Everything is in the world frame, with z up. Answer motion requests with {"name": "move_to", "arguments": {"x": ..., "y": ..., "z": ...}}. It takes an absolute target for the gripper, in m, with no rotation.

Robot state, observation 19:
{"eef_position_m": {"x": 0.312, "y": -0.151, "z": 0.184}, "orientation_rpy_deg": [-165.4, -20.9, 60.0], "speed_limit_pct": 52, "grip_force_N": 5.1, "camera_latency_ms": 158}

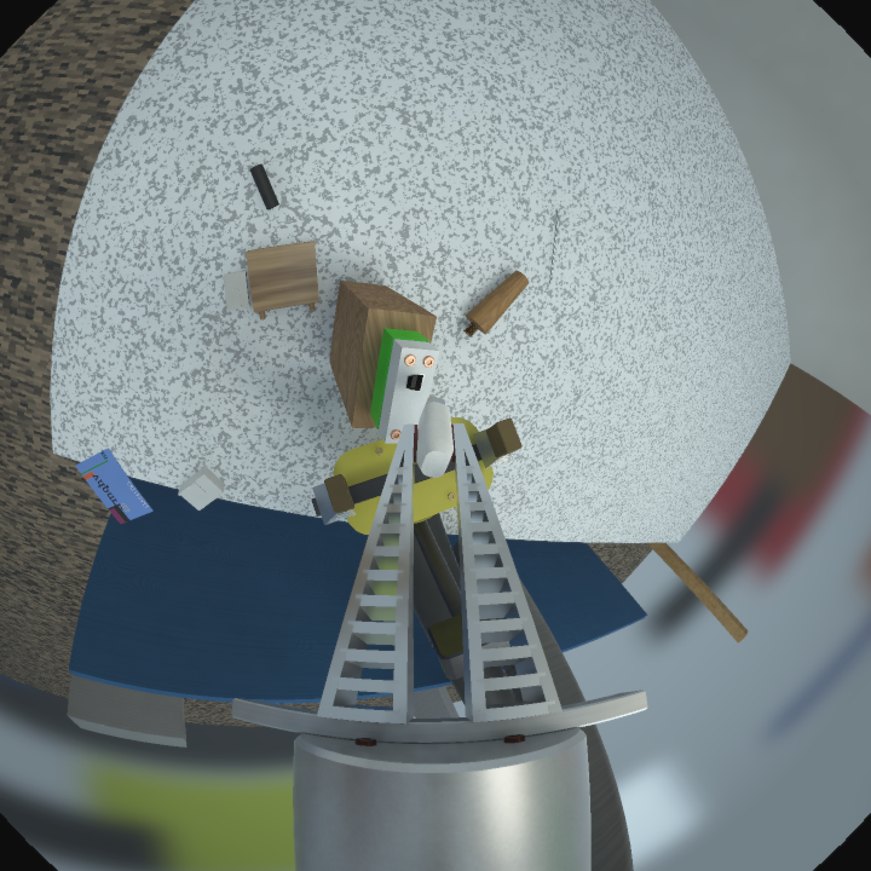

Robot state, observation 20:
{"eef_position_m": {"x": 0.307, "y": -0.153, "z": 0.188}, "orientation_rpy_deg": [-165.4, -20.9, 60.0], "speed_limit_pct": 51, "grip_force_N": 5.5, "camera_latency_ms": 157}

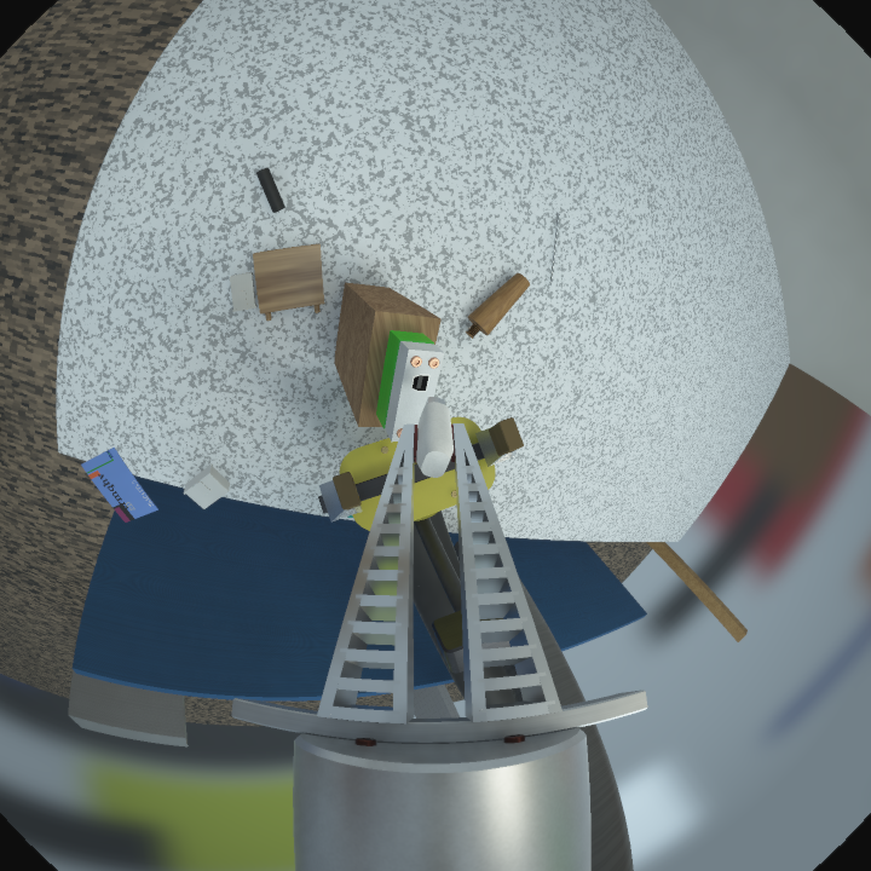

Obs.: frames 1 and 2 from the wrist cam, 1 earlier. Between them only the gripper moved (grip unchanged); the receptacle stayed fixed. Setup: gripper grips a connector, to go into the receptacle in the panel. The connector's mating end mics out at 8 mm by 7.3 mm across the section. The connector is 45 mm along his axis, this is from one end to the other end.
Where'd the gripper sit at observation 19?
{"x": 0.312, "y": -0.151, "z": 0.184}
